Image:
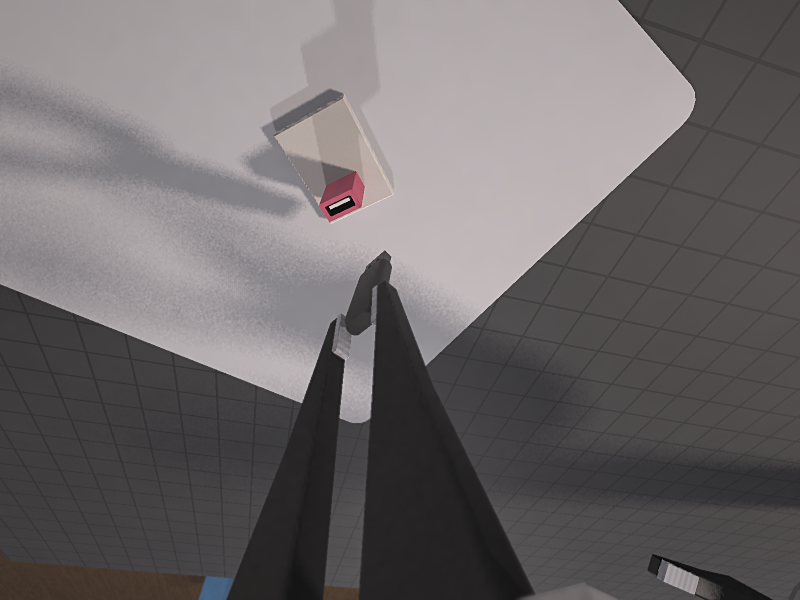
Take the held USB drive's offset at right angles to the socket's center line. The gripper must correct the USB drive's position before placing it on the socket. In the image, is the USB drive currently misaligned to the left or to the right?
To the right
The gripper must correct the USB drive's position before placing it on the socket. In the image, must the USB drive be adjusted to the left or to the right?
To the left
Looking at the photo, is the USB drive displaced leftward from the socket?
No
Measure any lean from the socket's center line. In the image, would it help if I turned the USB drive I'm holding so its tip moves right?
No
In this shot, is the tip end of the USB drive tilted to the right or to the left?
It's tilted to the right.
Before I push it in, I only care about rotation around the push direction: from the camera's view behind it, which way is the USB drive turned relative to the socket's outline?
Counterclockwise
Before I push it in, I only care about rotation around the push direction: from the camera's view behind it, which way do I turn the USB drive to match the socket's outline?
Clockwise
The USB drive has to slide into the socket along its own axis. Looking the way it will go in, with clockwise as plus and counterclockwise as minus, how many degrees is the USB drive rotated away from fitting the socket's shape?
-18°
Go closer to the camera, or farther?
Closer.
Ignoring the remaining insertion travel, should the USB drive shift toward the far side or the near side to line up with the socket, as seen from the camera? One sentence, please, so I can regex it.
It should shift toward the near side.
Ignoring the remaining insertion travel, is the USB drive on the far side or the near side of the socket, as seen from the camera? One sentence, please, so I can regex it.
It is on the far side.
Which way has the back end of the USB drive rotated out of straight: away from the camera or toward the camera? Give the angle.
Toward the camera, 8°
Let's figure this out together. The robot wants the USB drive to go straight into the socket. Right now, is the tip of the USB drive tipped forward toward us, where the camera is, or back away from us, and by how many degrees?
Back away from us, 8 degrees.
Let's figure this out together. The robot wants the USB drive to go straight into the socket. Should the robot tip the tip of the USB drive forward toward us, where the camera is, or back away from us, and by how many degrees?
Forward toward us, 8 degrees.
